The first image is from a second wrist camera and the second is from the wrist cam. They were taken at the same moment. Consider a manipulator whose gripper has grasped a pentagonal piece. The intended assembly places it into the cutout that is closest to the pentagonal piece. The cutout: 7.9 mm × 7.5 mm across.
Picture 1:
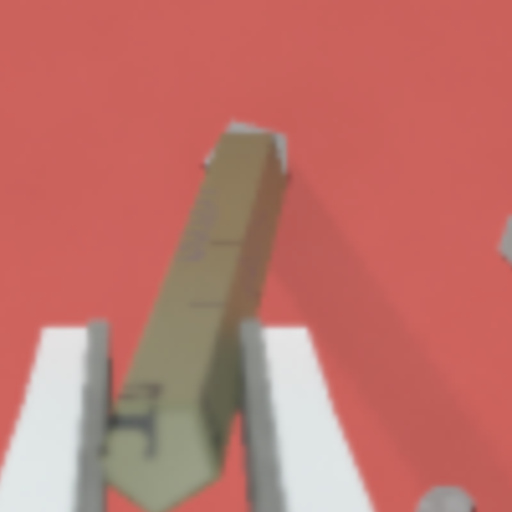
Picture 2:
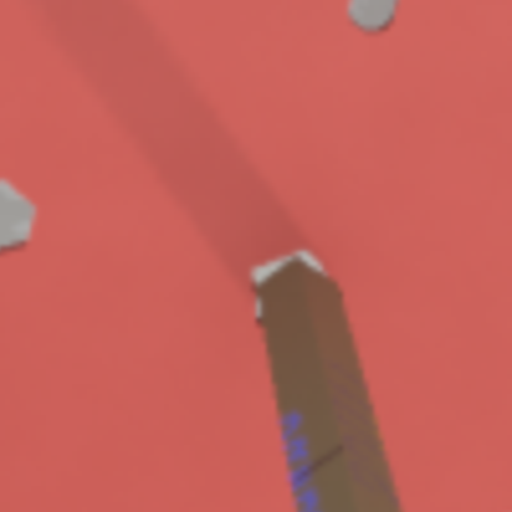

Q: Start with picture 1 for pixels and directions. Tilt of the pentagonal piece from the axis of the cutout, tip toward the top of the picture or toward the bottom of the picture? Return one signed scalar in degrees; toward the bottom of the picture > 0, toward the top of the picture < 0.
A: 3

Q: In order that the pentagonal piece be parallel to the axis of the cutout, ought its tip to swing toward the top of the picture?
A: Yes

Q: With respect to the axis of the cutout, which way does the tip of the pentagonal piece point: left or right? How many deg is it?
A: 4° right

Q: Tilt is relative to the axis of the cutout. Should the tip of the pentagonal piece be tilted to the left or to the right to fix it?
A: The tip should be tilted to the left.

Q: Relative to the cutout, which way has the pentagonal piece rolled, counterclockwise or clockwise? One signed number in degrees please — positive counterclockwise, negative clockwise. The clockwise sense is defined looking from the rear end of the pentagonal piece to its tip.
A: 15

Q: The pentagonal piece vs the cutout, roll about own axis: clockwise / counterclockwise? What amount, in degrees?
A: 15° counterclockwise

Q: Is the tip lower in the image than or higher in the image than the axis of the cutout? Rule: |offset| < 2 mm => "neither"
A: neither

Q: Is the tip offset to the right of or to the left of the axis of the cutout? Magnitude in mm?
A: 0 mm
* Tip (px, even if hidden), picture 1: x=247, y=166
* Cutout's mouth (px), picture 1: x=249, y=164
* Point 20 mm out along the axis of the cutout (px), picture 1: x=250, y=228
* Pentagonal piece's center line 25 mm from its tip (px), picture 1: x=227, y=230
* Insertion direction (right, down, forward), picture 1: [0.03, -0.29, 0.96]
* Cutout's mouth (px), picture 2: x=294, y=295
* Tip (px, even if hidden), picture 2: x=296, y=295
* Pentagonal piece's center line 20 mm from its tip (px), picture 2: x=315, y=379
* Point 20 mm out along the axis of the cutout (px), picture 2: x=295, y=365
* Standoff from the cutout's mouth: 0 mm
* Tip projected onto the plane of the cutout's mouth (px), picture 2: x=296, y=294
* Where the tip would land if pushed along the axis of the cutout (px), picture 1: x=246, y=165

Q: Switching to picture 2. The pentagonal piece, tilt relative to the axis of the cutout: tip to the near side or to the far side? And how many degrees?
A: 3° to the near side

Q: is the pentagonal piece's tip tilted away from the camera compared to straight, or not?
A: no
